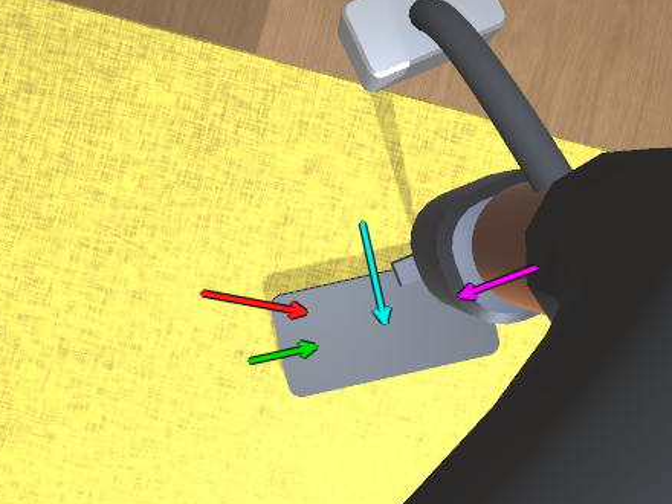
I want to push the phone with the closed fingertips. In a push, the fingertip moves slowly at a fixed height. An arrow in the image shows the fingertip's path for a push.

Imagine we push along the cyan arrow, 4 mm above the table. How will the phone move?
It slides along with almost no turn.
